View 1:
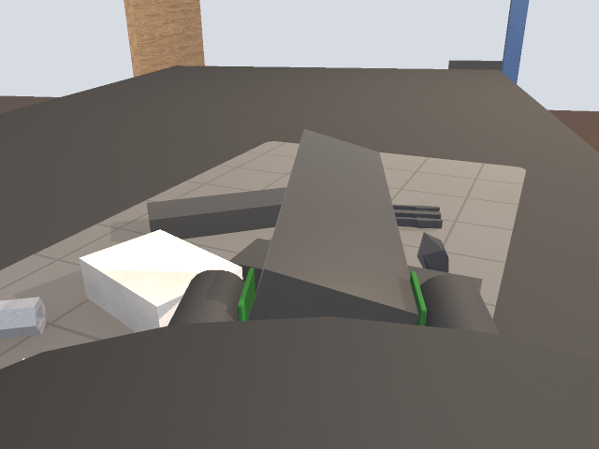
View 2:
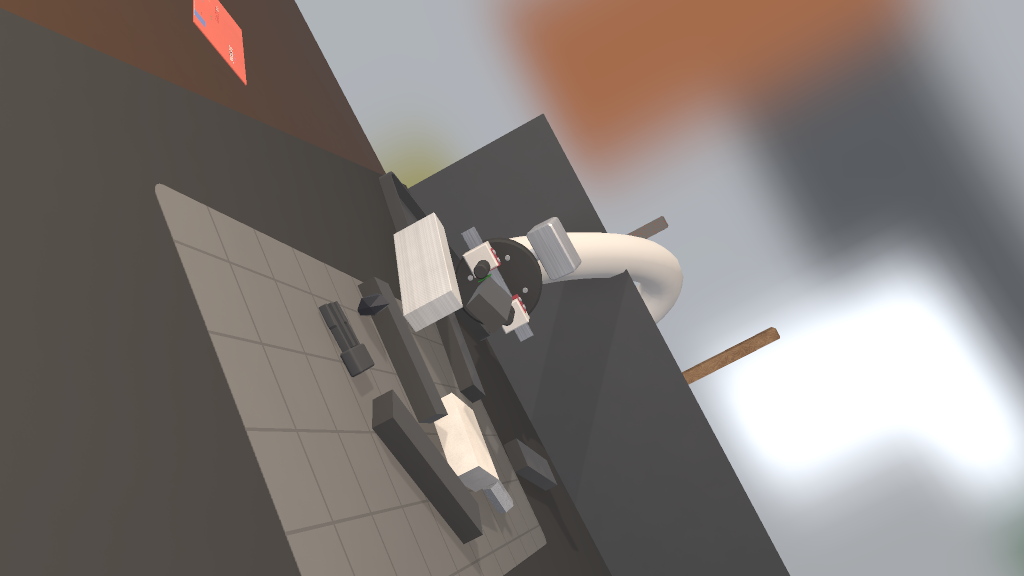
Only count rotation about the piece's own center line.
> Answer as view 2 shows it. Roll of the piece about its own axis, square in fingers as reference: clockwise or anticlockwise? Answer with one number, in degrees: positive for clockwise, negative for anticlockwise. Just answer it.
-17
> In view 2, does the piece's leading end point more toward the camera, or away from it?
Toward
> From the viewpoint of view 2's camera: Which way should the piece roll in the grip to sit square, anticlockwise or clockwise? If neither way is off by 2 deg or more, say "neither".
Clockwise
